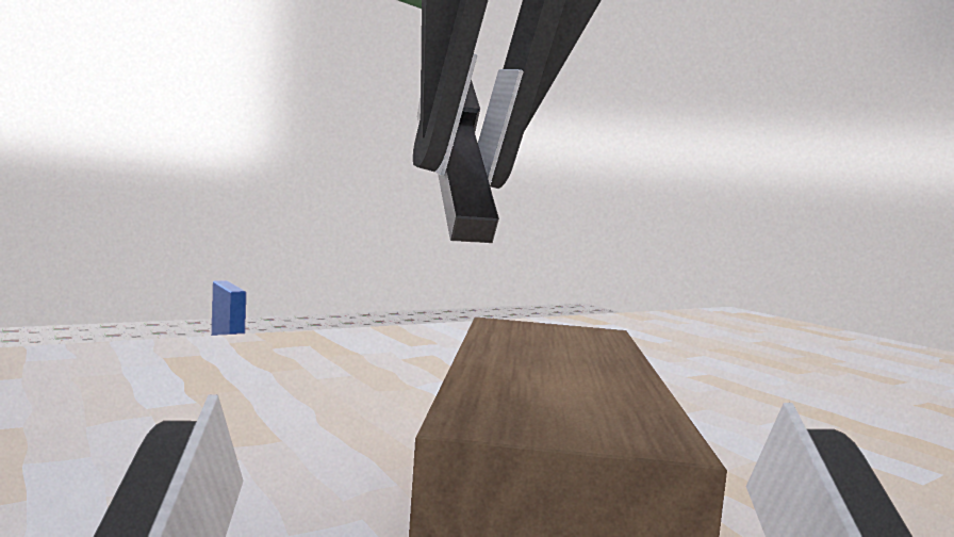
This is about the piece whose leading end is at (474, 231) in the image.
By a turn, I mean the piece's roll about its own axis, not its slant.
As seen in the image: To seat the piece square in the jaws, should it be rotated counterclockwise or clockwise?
Clockwise
